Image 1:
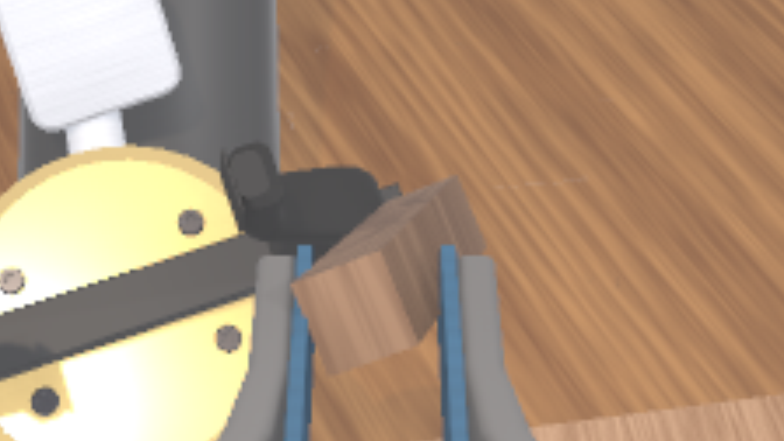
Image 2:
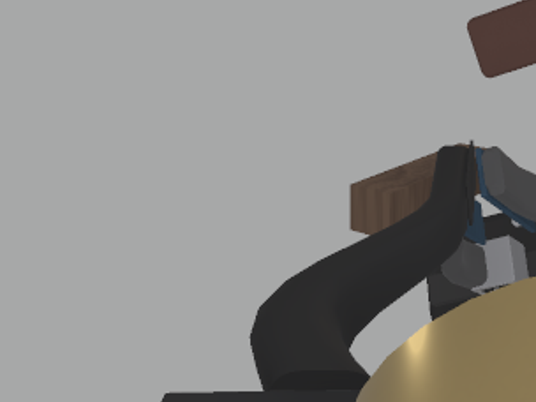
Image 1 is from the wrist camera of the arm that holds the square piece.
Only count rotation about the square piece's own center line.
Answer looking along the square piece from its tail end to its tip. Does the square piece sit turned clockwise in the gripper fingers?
No

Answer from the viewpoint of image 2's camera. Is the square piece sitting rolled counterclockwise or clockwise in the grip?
Clockwise

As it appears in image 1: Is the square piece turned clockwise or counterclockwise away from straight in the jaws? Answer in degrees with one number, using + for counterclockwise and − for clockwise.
23

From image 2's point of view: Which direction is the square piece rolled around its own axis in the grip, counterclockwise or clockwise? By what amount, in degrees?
Clockwise, 23°
